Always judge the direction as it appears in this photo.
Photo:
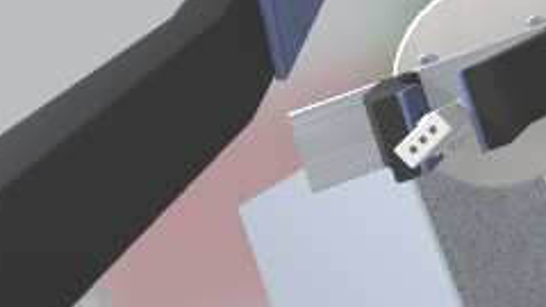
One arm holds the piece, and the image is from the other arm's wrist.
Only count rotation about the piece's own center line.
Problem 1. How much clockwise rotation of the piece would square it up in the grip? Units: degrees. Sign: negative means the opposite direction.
26
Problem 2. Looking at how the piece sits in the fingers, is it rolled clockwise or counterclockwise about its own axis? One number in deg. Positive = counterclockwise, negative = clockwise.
26
